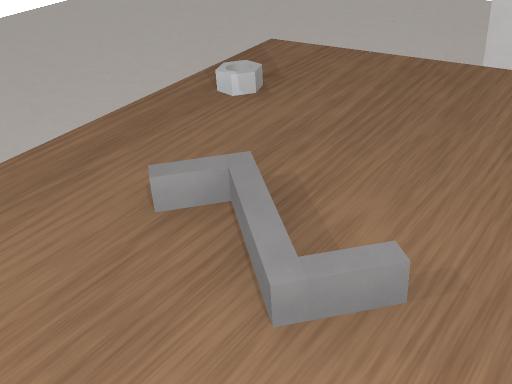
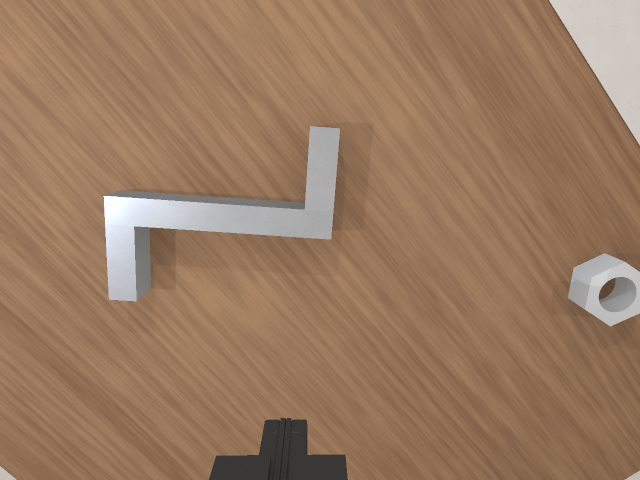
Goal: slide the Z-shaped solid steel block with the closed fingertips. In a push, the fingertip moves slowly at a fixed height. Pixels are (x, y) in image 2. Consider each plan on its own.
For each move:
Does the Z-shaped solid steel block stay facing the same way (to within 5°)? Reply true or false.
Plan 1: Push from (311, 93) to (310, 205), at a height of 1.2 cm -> false
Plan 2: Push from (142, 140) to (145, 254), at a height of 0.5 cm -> false
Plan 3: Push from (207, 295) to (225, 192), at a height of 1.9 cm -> true
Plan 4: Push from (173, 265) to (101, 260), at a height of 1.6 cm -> false
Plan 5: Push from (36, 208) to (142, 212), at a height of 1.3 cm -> true
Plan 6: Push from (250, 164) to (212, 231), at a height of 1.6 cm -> true
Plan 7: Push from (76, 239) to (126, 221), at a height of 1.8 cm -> true
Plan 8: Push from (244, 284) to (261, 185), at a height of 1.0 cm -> false
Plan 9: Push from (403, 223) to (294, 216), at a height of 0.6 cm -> true
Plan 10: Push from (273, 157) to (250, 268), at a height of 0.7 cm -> false
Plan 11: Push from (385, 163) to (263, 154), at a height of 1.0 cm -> false
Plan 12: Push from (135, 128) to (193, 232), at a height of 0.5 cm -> false
